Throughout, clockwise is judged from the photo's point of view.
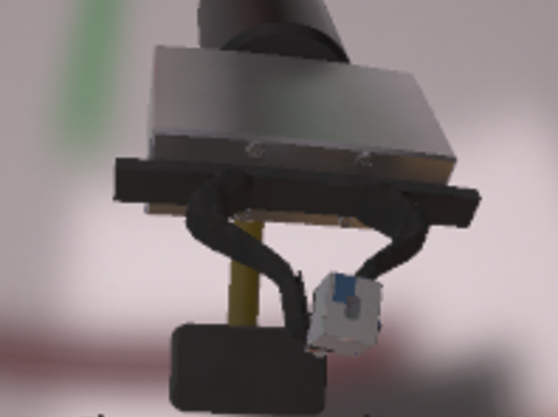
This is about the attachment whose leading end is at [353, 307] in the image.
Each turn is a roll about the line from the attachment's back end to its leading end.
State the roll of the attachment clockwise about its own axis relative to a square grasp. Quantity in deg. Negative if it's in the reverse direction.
8

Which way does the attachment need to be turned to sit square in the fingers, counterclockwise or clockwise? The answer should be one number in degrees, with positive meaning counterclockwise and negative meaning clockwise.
8
